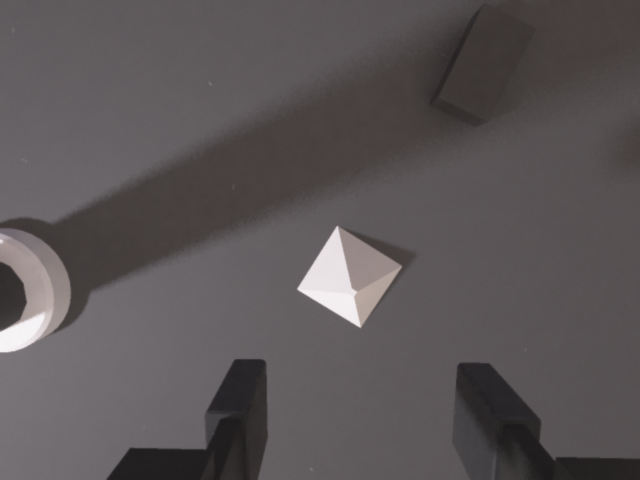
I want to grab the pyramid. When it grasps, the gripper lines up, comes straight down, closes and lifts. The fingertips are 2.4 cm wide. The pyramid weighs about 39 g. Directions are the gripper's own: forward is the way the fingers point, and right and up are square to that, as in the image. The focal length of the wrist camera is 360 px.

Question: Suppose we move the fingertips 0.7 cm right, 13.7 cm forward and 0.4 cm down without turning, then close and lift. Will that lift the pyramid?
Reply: No

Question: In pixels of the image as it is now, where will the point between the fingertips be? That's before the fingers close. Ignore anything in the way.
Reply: [352, 286]

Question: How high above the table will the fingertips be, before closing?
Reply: 2.6 cm
